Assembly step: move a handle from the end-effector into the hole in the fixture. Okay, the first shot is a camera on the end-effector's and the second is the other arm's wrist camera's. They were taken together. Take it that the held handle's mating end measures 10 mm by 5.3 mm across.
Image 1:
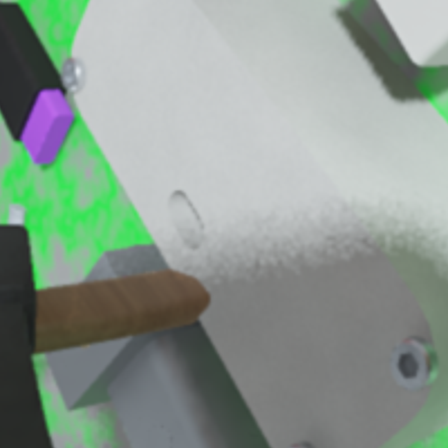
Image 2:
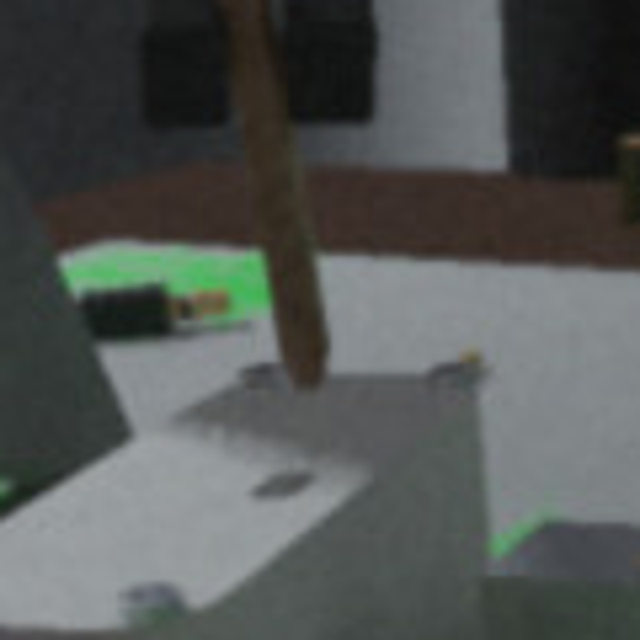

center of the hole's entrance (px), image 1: (185, 219)
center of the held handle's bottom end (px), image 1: (198, 292)
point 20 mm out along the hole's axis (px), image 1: (85, 233)
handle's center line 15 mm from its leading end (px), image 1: (121, 306)
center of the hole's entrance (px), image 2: (284, 485)
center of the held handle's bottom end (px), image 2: (310, 384)
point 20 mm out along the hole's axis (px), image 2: (263, 317)
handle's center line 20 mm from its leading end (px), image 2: (283, 219)
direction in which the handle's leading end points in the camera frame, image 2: [0.16, 0.93, 0.34]
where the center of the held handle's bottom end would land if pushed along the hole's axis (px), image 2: (318, 446)
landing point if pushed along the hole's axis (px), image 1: (237, 284)
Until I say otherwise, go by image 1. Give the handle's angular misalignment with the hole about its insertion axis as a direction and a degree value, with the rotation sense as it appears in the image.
anticlockwise 11 deg
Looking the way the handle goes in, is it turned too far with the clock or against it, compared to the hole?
Against it
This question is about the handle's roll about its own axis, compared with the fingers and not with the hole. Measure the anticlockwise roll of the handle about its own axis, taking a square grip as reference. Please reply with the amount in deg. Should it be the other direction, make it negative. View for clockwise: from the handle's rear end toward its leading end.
-16
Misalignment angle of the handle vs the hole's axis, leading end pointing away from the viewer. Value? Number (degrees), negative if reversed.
4
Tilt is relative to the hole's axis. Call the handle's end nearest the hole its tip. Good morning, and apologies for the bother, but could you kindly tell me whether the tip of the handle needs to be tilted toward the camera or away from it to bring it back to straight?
Toward
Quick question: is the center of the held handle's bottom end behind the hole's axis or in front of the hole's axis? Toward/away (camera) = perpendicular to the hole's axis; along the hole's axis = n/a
in front
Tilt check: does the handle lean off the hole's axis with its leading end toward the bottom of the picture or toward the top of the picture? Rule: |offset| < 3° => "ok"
ok
